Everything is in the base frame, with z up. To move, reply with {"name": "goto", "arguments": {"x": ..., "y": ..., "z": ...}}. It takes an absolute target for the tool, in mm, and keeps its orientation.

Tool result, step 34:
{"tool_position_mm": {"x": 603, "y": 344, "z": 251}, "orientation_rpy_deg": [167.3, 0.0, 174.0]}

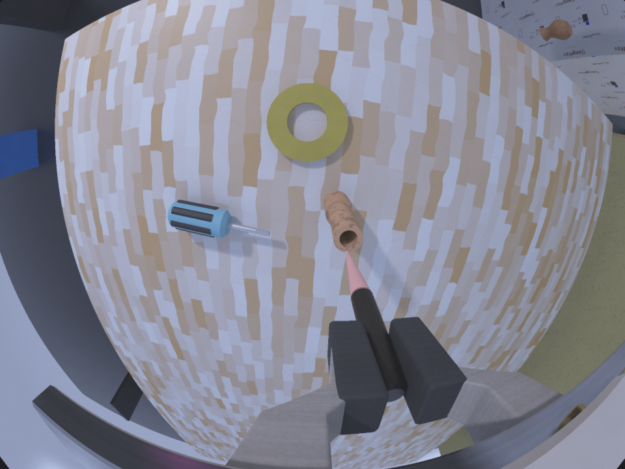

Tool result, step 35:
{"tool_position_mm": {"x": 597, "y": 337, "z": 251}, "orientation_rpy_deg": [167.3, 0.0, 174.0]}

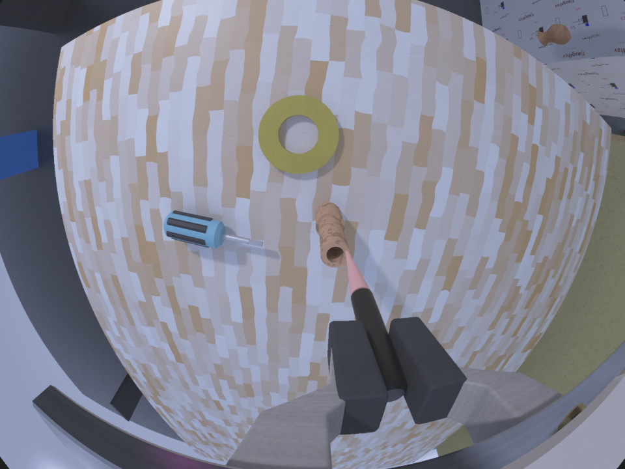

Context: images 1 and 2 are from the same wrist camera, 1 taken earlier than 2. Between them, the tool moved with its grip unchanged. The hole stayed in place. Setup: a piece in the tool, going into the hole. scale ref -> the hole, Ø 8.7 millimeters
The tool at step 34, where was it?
{"x": 603, "y": 344, "z": 251}

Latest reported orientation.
[167.3, 0.0, 174.0]
